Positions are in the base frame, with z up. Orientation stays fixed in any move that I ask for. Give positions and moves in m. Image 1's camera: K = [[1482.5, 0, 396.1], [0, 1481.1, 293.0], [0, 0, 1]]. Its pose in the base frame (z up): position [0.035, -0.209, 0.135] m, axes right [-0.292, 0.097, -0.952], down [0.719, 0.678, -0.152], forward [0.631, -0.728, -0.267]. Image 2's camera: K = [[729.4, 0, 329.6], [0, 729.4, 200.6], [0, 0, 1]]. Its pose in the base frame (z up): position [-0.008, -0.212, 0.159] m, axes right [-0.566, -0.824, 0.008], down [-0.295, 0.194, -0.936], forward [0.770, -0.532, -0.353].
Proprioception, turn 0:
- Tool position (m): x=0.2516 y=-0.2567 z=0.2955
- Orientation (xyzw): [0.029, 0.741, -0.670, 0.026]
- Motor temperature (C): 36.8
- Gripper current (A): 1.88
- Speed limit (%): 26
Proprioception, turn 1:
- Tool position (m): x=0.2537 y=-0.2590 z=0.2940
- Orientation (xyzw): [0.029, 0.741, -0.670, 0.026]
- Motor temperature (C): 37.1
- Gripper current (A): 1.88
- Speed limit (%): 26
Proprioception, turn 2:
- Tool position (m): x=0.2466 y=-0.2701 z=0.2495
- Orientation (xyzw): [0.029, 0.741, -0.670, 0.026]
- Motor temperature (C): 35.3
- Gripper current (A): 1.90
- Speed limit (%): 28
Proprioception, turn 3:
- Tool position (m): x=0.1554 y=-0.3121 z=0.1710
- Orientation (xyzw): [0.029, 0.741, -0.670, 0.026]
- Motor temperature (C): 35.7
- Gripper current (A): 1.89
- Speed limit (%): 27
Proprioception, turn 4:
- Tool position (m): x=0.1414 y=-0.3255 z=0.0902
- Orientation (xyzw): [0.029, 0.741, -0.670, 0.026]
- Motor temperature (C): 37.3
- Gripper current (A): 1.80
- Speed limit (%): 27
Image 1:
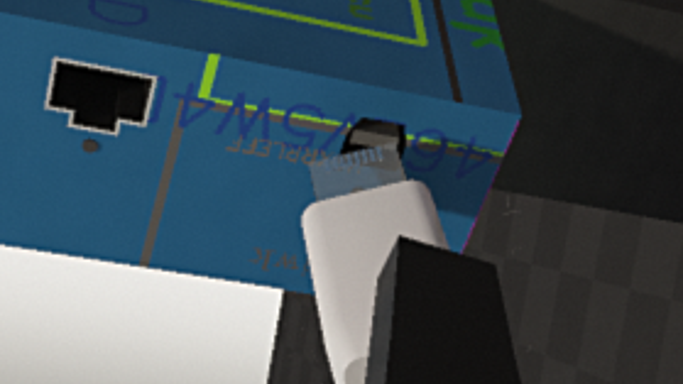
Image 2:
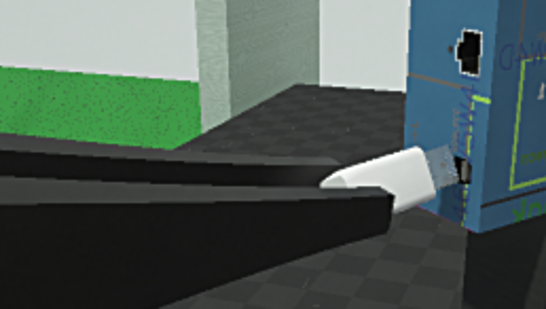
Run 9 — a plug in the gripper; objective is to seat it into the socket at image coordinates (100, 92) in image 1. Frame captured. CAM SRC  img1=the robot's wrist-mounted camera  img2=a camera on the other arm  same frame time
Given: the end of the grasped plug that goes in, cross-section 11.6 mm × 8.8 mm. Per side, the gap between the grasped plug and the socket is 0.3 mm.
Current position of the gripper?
x=0.1414 y=-0.3255 z=0.0902
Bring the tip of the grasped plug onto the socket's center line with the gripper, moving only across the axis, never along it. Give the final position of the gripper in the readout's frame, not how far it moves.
x=0.1406 y=-0.3255 z=0.1242
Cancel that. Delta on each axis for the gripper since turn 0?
x=-0.1102 y=-0.0688 z=-0.2053
